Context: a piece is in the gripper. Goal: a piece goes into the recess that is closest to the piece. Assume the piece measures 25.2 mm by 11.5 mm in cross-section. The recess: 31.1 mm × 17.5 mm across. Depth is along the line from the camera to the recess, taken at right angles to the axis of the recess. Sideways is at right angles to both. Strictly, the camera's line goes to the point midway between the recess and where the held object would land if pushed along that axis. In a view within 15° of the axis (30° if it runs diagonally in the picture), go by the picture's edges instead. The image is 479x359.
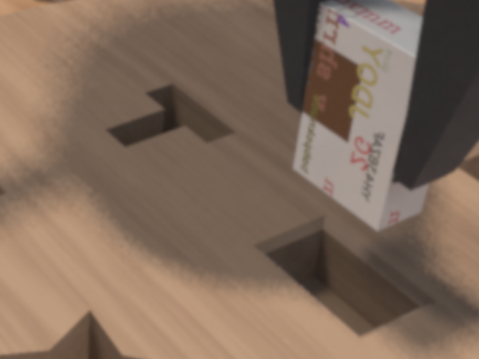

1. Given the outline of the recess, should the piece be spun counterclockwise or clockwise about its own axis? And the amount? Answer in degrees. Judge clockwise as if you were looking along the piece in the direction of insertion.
0°
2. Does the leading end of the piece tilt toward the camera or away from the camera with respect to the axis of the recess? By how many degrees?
0°
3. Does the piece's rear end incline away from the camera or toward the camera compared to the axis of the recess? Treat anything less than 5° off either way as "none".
none
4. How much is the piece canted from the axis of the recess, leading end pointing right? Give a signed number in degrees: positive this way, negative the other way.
+1
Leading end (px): (354, 190)
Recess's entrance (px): (341, 272)
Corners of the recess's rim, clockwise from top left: (265, 247), (324, 222), (422, 300), (361, 329)
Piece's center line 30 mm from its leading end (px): (383, 60)
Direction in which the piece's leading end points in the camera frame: [0.03, 0.73, 0.68]
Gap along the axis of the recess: 22 mm
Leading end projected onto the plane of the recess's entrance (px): (335, 271)
